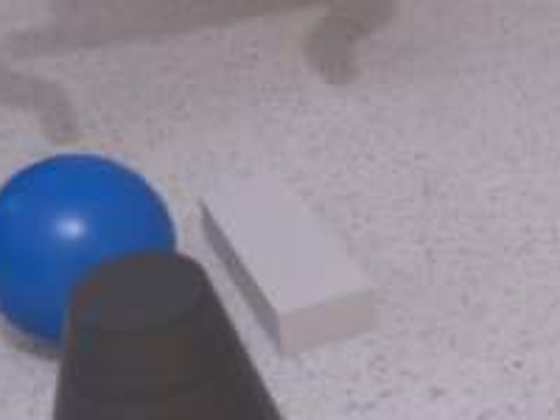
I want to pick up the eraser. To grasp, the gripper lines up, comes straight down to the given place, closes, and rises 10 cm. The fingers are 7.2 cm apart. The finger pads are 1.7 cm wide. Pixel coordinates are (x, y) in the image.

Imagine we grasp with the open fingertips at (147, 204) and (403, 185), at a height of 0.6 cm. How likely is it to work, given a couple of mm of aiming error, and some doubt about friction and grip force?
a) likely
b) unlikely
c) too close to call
c
